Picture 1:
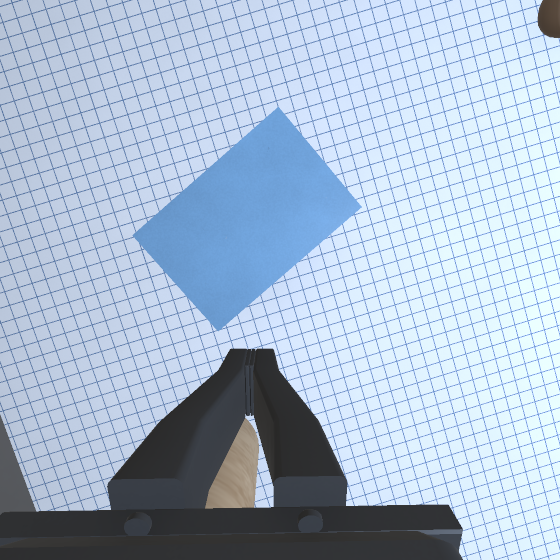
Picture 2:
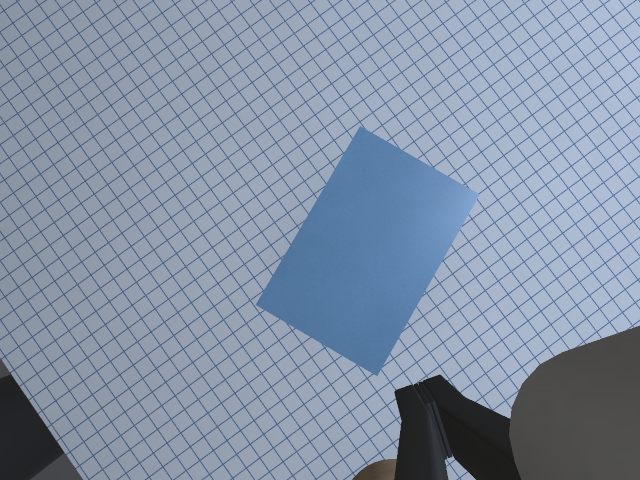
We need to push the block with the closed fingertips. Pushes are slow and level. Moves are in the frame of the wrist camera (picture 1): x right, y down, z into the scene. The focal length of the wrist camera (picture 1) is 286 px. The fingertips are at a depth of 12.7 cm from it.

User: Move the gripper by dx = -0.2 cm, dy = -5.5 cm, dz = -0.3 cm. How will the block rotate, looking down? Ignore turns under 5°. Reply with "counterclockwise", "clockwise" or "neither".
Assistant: clockwise

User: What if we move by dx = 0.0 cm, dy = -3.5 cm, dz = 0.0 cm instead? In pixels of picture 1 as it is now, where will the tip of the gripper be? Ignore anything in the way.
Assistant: [252, 292]
